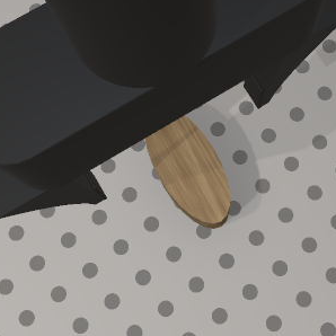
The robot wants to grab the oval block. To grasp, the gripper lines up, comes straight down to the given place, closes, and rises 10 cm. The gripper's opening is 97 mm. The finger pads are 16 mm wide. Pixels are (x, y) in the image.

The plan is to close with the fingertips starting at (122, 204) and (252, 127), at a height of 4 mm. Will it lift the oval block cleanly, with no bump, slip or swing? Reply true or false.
true
